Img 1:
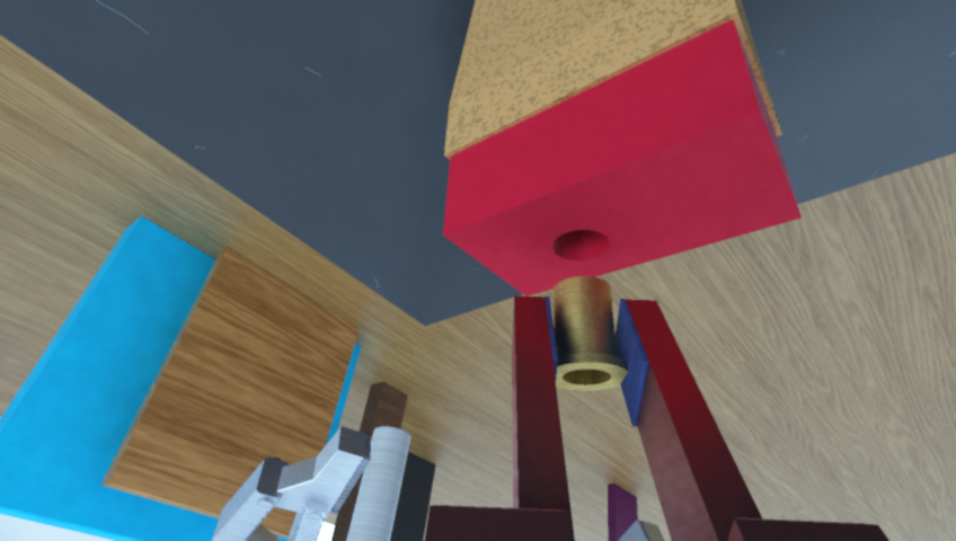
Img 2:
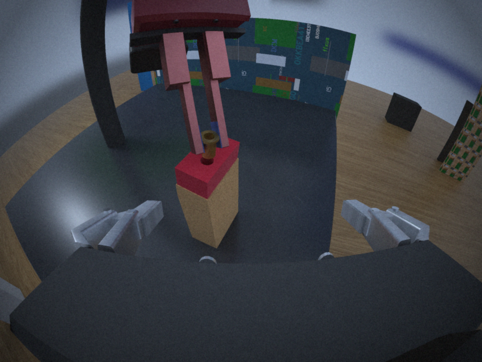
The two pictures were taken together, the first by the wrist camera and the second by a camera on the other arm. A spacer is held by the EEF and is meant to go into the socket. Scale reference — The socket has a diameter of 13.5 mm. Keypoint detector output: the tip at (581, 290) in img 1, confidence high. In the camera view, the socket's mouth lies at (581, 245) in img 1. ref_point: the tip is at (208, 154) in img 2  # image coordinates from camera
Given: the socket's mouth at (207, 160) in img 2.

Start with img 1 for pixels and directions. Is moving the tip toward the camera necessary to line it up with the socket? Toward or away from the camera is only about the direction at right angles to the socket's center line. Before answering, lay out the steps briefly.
Img 1: tip at (581, 290), socket at (581, 245)
Img 2: tip at (208, 154), socket at (207, 160)
Let g be the gap along the axis, d the offset away from img 1's camera, and s the offset to the right in img 1
s ≈ -0.4 mm
In img 1 it looks 10.3 mm out along the axis: 0.84 g + 0.54 d = 10.3
In img 2 it looks 5.8 mm out along the axis: 0.73 g - 0.57 d + 0.38 s = 5.8
Solving: g = 10.4 mm, d = 2.9 mm
So: Yes
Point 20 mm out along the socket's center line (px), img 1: (585, 322)
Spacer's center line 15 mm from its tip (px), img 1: (585, 350)
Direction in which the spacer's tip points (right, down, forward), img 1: [0.04, -0.86, 0.50]
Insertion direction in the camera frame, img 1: [0.04, -0.86, 0.50]
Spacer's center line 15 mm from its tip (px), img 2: (209, 141)
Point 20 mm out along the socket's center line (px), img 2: (207, 144)
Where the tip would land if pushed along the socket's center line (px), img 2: (208, 162)
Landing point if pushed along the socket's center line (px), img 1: (579, 252)
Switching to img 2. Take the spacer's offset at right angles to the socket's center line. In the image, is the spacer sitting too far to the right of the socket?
Yes
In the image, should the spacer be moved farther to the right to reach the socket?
No
